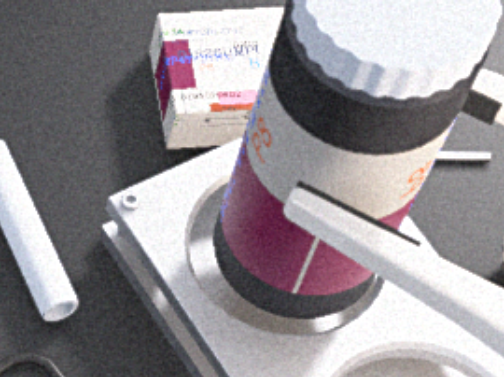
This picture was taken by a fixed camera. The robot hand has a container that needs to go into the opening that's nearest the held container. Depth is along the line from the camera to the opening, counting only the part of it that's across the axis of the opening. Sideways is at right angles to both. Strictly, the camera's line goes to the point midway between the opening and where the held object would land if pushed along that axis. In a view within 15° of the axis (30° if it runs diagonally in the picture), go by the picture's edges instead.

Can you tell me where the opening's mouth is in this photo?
(286, 247)
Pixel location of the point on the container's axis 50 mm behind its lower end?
(329, 165)
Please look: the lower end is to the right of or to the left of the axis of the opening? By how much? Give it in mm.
Right, 2.8 mm
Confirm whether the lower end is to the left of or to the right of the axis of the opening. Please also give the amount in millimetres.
Right, 2.8 mm
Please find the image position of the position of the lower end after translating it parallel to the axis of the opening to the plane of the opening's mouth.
(294, 250)
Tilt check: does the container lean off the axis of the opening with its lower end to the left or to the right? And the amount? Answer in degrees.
0°
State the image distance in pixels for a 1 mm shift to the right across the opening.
3.0
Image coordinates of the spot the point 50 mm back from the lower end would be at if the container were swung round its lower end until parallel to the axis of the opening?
(330, 163)
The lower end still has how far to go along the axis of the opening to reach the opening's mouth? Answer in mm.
0.5 mm
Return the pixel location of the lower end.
(294, 249)
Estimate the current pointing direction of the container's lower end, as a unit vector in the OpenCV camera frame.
[-0.01, 0.41, 0.91]
